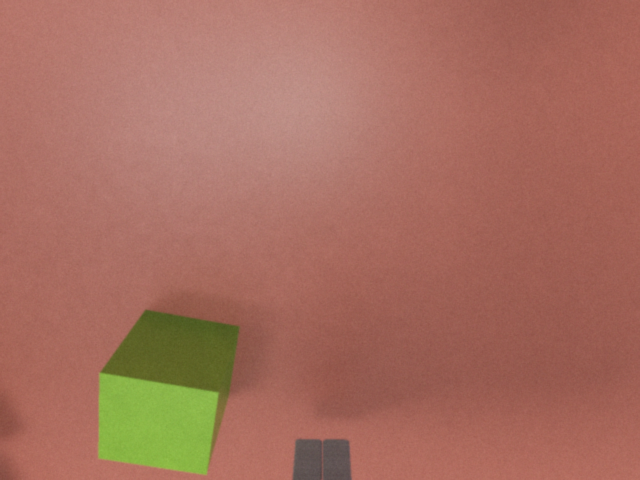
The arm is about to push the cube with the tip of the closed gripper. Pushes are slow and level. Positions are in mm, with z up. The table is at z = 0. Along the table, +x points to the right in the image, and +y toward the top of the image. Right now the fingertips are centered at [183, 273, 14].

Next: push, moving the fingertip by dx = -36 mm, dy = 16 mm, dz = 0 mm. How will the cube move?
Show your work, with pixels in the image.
The push goes from [322, 447] to [207, 409].
In the image, it goes mostly left.
The center of mass is at [174, 387].
The push's line passes below the center of mass.
Pushing left, below the center of mass, turns it clockwise.
Answer: It slides, and turns clockwise by about 15° (seen from above).
